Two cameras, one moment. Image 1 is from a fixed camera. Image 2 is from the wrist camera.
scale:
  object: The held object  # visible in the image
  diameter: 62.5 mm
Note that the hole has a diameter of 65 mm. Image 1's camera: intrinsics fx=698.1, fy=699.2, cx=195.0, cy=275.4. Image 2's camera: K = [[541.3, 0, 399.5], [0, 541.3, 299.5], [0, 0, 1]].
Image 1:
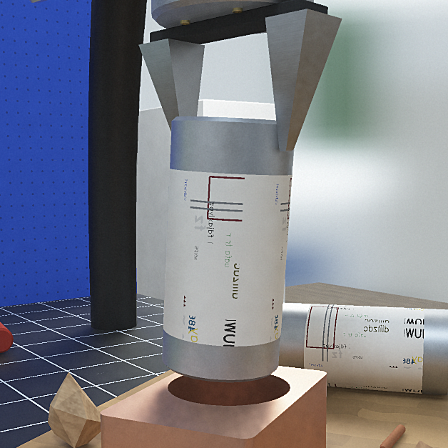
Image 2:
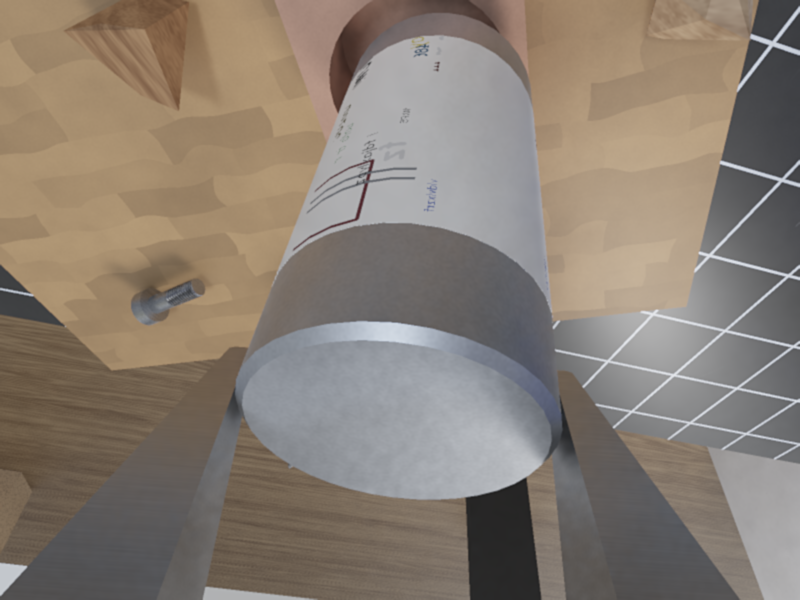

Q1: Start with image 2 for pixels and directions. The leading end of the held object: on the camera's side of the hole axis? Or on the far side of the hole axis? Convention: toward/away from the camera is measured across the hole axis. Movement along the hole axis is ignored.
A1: Far side
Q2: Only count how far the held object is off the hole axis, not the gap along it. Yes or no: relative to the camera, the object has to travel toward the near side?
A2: Yes
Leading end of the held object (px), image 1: (219, 364)
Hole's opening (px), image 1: (228, 386)
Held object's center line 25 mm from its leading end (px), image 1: (222, 318)
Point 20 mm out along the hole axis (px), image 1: (228, 349)
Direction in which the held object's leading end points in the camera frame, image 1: [-0.05, 0.98, 0.19]
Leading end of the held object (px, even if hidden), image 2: (439, 105)
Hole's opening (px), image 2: (419, 86)
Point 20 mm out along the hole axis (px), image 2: (418, 114)
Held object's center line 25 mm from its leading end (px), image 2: (434, 144)
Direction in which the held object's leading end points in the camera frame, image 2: [0.12, -0.73, 0.67]
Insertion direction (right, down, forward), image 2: [0.04, -0.74, 0.68]
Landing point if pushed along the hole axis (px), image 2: (439, 91)
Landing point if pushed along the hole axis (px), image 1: (220, 382)
